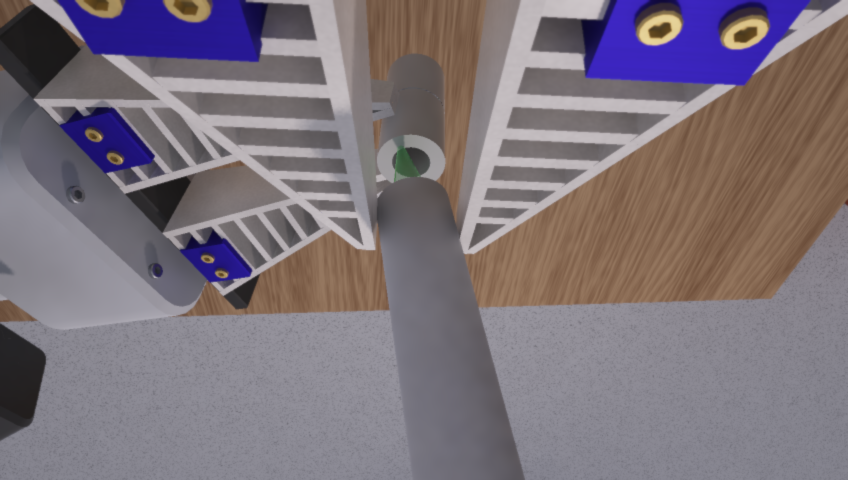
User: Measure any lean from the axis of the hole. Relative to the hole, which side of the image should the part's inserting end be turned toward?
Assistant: Right
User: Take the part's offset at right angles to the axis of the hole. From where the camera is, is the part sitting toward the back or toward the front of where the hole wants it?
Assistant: front
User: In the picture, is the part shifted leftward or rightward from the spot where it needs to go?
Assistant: It's shifted leftward.
